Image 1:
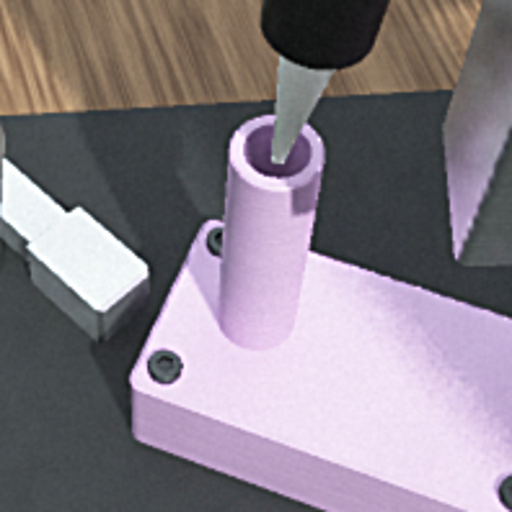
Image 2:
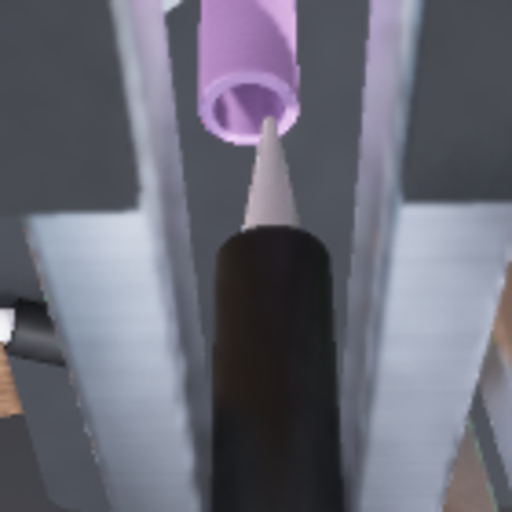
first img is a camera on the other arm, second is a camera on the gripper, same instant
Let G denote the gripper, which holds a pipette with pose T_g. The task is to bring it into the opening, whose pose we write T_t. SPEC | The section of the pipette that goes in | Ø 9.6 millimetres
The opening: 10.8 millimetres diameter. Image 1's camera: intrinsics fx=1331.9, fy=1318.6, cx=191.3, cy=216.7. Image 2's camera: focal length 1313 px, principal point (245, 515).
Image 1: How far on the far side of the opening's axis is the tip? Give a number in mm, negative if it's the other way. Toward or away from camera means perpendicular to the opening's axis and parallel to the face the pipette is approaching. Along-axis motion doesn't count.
-3.1
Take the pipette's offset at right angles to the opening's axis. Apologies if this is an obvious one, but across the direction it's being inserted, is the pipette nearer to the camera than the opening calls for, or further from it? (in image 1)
nearer
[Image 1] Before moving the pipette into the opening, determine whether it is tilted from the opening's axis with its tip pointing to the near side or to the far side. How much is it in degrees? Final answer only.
Near side, 1°
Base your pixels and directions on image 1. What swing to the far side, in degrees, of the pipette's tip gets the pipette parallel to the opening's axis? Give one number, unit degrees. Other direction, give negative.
1
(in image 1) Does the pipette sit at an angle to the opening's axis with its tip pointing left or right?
Left
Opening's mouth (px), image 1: (277, 150)
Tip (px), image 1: (278, 159)
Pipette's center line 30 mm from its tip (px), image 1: (317, 26)
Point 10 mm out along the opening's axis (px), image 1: (282, 110)
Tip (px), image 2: (269, 121)
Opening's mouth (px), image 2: (248, 110)
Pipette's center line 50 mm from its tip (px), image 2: (274, 379)
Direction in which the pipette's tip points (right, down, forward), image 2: [0.00, -0.83, 0.56]
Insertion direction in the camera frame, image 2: [-0.01, -0.88, 0.47]
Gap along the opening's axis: 1.9 mm
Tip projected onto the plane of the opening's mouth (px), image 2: (269, 112)
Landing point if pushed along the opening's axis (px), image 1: (277, 166)
